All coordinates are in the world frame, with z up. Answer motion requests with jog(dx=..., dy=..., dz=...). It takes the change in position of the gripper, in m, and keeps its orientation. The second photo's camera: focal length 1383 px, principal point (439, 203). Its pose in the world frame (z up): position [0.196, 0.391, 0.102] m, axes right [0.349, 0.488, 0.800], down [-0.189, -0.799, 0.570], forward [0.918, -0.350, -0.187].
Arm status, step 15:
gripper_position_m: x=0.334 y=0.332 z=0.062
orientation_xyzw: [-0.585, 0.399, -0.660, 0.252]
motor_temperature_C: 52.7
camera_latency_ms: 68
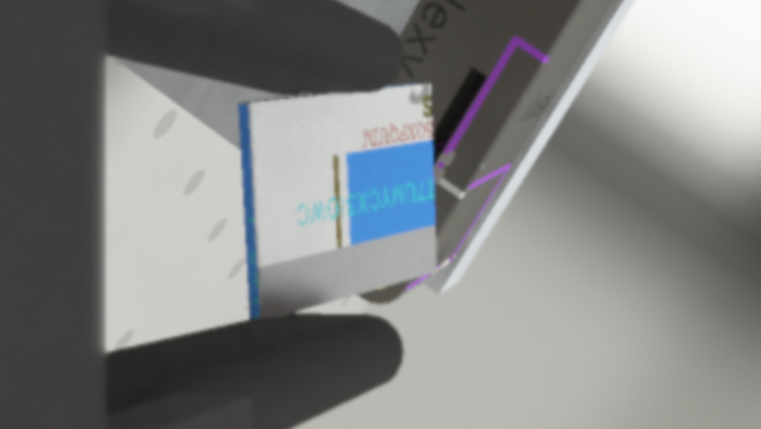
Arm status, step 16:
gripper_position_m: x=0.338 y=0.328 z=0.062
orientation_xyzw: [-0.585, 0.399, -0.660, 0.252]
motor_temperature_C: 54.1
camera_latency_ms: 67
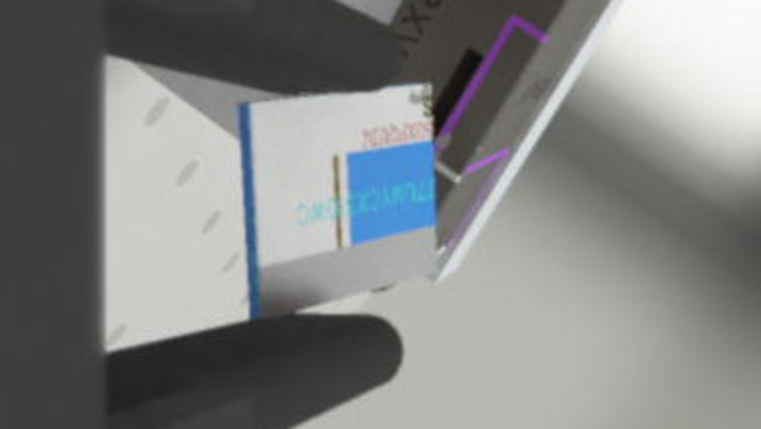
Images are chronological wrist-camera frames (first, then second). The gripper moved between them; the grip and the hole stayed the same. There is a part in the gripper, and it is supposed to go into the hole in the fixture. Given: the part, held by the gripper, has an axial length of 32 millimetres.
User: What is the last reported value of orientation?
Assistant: [-0.585, 0.399, -0.660, 0.252]
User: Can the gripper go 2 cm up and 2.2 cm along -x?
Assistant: jog(dx=-0.022, dy=0.000, dz=0.020)
